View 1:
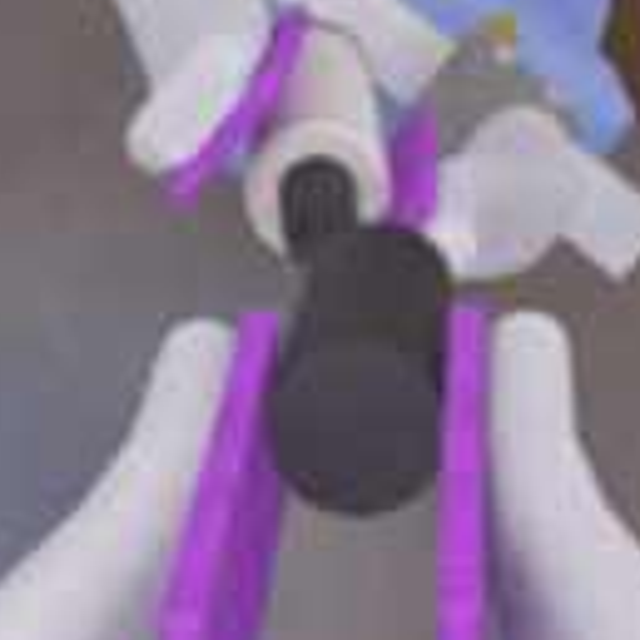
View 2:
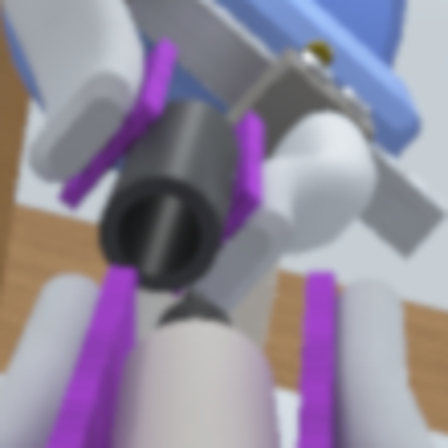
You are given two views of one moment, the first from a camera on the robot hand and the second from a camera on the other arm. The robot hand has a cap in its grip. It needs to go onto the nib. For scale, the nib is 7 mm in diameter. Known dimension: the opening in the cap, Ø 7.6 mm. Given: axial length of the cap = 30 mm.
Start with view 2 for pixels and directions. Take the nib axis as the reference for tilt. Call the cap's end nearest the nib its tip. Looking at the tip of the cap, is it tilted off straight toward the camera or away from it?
Toward
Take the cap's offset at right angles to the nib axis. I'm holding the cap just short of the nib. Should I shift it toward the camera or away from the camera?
I should shift it away from the camera.
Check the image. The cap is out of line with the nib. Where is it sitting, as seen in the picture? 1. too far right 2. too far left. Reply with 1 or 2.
2
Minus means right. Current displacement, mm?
3.0 mm
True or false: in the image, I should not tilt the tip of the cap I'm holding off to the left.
True
